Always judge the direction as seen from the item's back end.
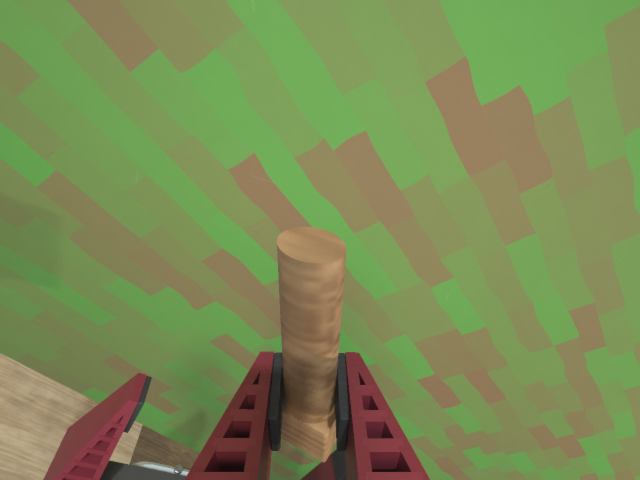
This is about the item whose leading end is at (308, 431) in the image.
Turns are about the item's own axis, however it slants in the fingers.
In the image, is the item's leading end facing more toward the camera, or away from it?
away
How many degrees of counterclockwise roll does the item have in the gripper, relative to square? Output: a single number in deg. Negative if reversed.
-29
